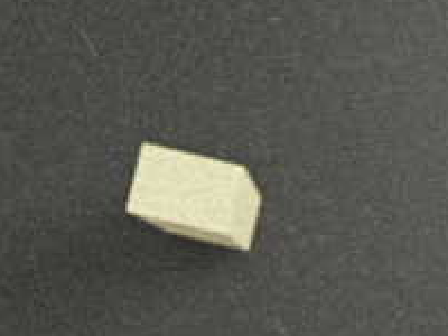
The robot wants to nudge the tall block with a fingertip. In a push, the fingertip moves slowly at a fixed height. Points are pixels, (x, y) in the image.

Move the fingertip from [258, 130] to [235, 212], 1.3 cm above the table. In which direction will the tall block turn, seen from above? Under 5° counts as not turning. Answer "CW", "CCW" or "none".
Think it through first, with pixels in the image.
In the image, it goes mostly down.
The center of mass is at [202, 203]. Projected to the push's height, it's at [212, 212].
The push's line passes right of the center of mass.
Pushing down, right of the center of mass, turns it clockwise.
Answer: CW
